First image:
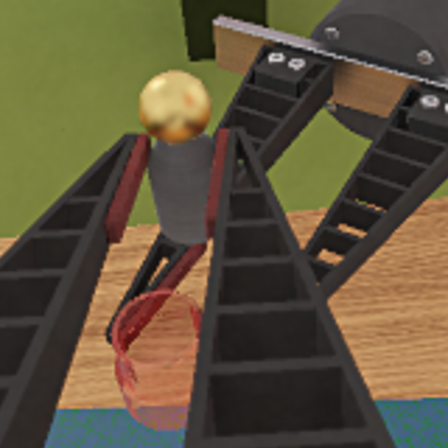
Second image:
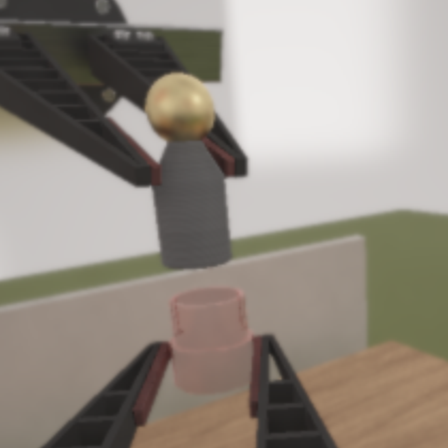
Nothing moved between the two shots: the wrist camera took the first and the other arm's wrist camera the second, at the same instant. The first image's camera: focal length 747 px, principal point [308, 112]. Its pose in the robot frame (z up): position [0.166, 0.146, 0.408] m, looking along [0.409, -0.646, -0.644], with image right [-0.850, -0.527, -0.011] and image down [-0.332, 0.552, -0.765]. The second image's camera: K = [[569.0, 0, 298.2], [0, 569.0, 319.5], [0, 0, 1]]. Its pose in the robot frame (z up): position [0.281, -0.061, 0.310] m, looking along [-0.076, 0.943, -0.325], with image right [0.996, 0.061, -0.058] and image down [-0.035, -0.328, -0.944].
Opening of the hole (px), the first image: [157, 327]
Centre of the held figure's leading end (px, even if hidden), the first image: [195, 218]
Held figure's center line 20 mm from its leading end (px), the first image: [183, 153]
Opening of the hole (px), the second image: [206, 296]
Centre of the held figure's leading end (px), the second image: [197, 262]
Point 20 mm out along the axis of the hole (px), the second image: [198, 221]
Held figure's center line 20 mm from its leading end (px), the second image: [187, 172]
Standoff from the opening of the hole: 13.5 mm
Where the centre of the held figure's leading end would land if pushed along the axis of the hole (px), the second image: [204, 318]
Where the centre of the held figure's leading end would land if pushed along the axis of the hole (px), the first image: [201, 255]

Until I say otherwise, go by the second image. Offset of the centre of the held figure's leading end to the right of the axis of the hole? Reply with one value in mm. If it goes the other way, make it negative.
-1.3

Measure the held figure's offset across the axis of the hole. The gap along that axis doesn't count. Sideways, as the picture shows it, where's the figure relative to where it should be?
Too far left

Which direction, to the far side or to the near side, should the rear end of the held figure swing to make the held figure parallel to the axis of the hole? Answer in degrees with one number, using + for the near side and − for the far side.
-1

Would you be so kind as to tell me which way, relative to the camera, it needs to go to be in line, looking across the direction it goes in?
Away from the camera

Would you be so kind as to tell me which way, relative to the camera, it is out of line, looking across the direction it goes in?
Toward the camera

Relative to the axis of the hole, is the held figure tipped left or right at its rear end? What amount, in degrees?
0°

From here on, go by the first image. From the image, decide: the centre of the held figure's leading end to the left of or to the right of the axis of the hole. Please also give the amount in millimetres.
13.0 mm right

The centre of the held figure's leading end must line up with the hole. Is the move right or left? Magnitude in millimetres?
13.0 mm left

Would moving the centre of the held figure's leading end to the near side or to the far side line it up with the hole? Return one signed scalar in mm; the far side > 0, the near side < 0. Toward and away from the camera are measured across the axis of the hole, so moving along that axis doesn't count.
-16.3

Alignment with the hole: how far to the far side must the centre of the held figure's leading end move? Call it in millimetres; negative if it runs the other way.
-16.3
